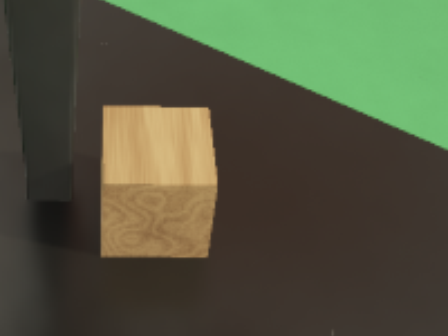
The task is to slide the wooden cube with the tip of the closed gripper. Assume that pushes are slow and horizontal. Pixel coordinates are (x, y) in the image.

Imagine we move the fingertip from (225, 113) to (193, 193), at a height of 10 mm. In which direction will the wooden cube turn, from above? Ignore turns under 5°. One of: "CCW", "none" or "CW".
CW
